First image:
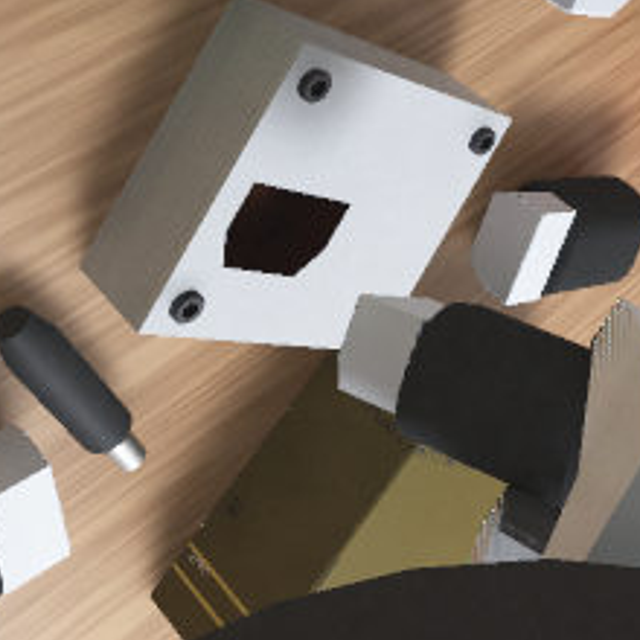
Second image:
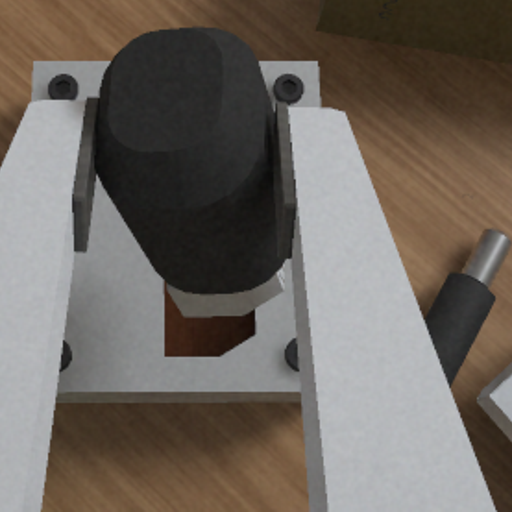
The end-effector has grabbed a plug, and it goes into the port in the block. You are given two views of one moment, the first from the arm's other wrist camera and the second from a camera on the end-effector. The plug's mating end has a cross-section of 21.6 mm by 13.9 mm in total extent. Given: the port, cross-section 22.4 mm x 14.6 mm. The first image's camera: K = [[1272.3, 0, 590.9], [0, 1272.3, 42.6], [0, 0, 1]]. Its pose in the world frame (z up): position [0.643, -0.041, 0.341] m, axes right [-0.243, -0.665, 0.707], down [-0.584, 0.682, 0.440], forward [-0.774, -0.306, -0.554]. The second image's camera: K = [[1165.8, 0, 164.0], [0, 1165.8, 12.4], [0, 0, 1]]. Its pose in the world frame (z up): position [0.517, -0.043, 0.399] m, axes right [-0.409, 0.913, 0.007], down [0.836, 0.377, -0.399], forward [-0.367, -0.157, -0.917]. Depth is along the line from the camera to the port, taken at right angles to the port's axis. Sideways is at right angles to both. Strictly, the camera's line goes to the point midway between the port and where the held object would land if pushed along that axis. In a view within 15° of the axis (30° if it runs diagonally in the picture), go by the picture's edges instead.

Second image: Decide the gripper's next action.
Tilt the plug's back end 14° to the right and 11° toward the bottom of the picture, pivoting on its tip. Turn it 2° anticlockwise, as seen from its back end. Move the plug 2.7 mm to the left and 1.3 mm toward the bottom of the picture. Then guide it straight in.
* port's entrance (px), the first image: (282, 232)
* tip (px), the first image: (379, 340)
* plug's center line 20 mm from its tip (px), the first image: (495, 390)
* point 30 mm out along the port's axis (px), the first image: (400, 341)
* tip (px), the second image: (235, 242)
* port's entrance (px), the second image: (209, 285)
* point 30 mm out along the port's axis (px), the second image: (218, 245)
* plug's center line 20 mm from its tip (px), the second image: (207, 179)
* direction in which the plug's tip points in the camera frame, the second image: [0.23, 0.56, 0.80]
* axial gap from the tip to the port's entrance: 25.7 mm
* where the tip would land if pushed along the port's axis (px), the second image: (225, 277)
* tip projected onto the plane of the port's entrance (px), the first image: (279, 248)
